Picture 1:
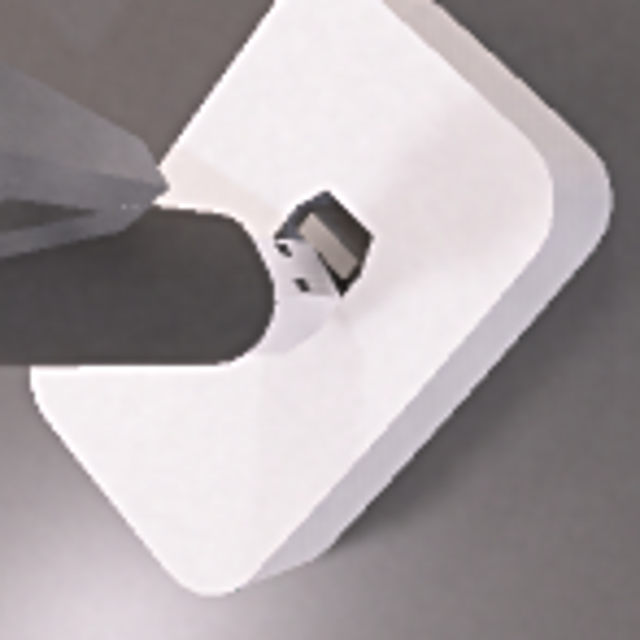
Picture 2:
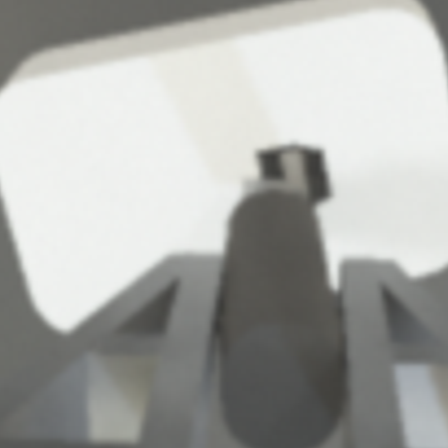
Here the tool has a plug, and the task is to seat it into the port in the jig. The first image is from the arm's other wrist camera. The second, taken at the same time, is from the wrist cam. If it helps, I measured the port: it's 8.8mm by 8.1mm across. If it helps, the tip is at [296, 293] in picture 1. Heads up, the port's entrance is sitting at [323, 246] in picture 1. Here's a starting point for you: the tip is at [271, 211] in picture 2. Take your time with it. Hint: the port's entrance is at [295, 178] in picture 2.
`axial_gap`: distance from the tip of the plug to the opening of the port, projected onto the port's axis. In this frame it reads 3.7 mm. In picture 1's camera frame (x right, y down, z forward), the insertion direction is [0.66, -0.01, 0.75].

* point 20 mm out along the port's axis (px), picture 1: [196, 255]
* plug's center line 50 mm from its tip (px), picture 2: [282, 377]
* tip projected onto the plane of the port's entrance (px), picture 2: [271, 201]
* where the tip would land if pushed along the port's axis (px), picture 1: [317, 290]

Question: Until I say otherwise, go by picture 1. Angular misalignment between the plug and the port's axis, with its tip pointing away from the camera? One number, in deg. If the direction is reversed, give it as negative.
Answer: -0.8

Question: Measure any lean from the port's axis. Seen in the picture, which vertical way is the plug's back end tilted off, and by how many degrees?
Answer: Up, 5.0°

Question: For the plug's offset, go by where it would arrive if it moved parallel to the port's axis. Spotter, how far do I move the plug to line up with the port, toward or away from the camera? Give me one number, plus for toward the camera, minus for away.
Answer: +1.0 mm

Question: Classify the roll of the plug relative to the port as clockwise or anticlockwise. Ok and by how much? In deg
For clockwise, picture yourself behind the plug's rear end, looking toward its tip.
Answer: clockwise, 13.3 degrees

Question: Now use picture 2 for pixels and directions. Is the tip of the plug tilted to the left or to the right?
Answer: The tip is tilted to the left.

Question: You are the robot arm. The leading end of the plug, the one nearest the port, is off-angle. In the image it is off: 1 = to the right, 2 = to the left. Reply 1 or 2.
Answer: 2
